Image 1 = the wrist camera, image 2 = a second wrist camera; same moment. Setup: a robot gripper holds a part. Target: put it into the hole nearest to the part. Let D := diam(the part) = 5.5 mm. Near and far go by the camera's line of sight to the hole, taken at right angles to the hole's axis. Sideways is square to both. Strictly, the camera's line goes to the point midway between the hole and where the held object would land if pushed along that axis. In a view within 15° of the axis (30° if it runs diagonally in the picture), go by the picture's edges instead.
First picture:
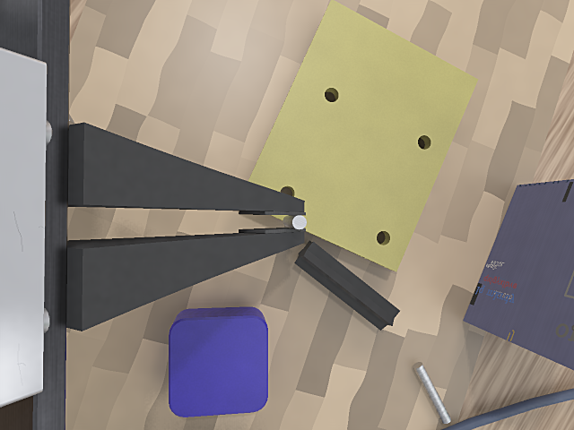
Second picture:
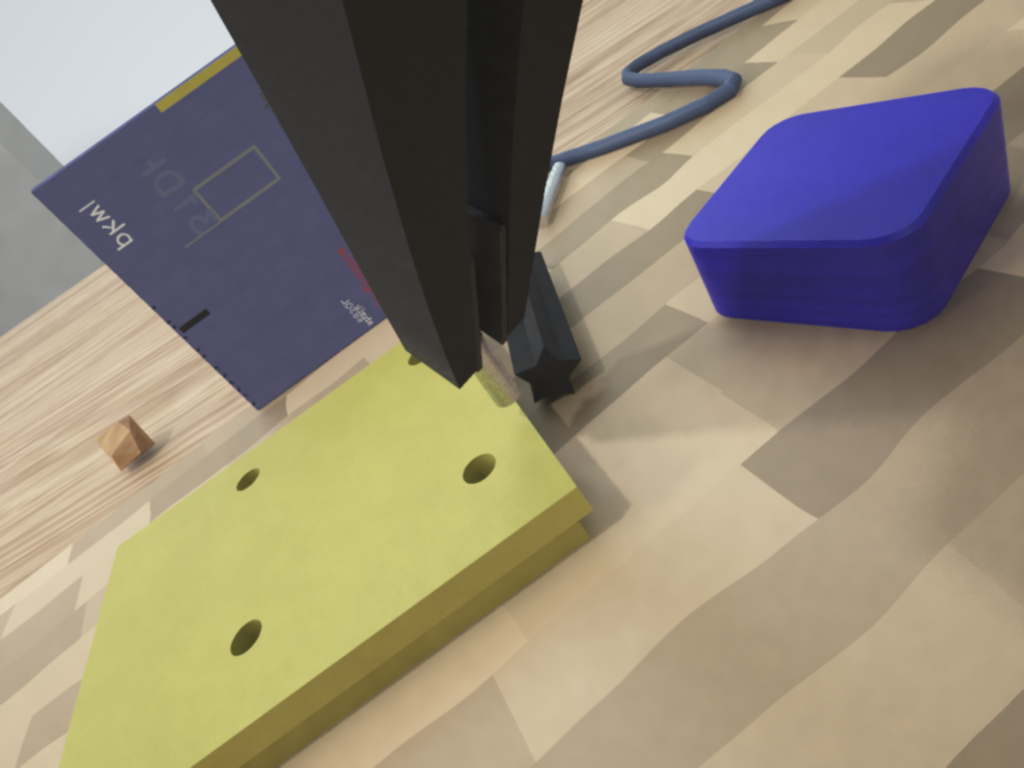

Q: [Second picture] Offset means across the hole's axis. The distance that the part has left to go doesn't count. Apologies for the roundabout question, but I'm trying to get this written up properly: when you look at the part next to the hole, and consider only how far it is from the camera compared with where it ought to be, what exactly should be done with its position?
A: Move it closer to the camera
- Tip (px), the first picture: [288, 221]
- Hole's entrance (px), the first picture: [287, 193]
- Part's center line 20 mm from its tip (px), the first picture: [294, 221]
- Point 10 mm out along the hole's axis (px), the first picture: [290, 192]
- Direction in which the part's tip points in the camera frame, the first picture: [-0.11, 0.00, 0.99]
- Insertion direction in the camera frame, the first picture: [-0.15, 0.00, 0.99]
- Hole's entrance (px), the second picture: [479, 468]
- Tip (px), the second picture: [507, 396]
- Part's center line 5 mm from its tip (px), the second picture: [495, 378]
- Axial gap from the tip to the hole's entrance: 5.9 mm
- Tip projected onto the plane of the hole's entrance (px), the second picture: [522, 417]
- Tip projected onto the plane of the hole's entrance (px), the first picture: [286, 220]
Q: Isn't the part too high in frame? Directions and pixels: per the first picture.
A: No
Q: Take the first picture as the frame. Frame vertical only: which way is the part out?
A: Toward the bottom
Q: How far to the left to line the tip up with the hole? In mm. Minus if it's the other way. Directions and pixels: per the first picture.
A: -0.3
